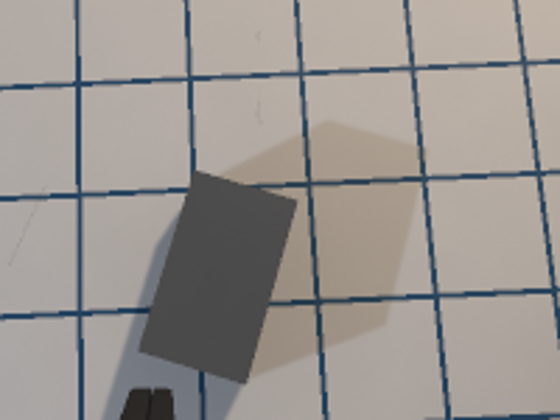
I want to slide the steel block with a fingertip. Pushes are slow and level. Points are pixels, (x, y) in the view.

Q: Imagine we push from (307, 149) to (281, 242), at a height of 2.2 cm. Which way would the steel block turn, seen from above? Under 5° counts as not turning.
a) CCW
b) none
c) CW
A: c
